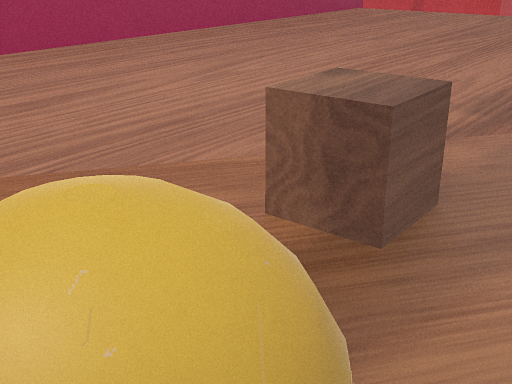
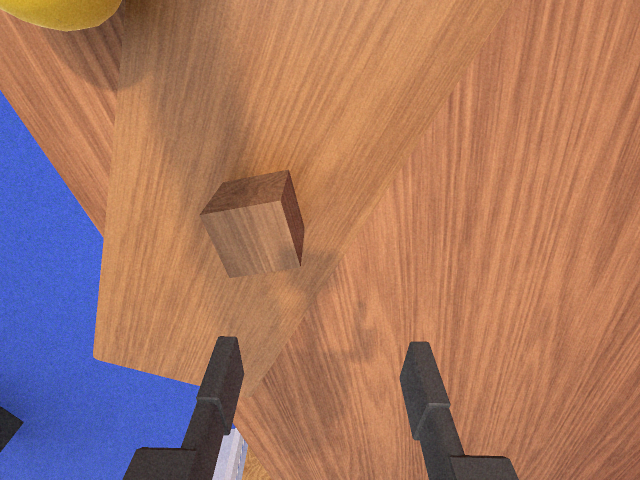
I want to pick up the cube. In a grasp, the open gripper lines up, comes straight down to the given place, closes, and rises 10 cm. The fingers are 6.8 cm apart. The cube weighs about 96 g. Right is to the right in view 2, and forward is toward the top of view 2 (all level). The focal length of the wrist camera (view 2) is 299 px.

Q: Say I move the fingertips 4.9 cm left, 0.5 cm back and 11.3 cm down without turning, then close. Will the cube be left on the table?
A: No.

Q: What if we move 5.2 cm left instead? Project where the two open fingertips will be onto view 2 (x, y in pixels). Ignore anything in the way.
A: [118, 354] and [280, 359]

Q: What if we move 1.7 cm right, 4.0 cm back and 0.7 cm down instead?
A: [289, 393] and [423, 396]

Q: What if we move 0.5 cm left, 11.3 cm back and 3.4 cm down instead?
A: [268, 411] and [362, 413]

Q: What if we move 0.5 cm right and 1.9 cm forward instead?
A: [246, 325] and [424, 329]
